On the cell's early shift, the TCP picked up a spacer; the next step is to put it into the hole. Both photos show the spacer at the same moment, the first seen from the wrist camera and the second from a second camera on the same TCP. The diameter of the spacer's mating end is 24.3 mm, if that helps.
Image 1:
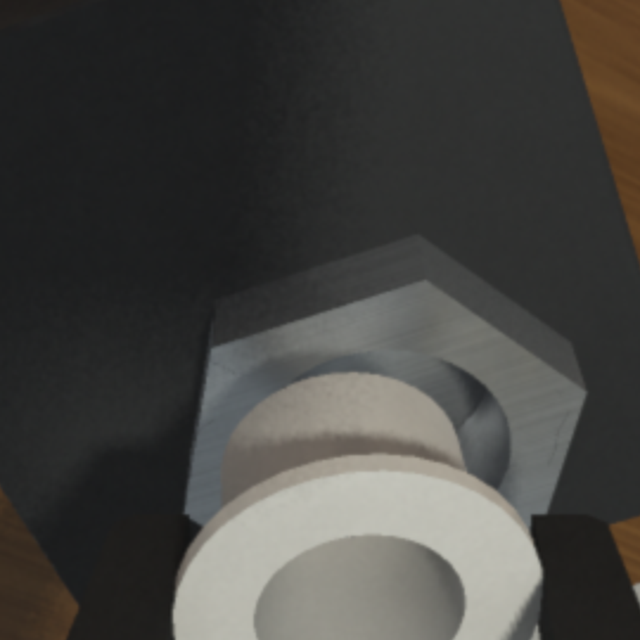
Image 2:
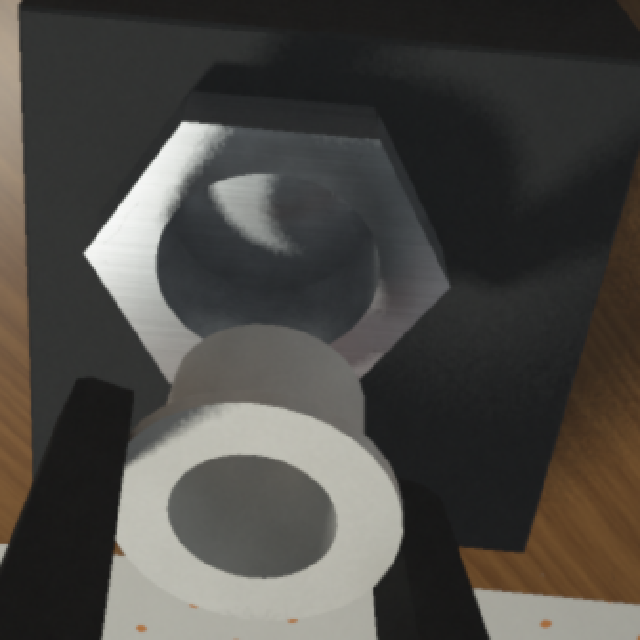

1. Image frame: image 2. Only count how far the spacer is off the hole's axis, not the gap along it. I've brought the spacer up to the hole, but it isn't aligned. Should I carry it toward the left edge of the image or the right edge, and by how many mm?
The left edge, 1 mm
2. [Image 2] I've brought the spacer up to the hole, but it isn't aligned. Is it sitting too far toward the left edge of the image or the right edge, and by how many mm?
The right edge, 1 mm
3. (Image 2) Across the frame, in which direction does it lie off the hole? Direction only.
right
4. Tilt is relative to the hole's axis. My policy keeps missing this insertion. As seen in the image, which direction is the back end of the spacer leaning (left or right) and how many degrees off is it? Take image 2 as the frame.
Left, 3 degrees
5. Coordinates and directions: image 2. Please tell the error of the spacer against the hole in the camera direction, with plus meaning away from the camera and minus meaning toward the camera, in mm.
+11 mm
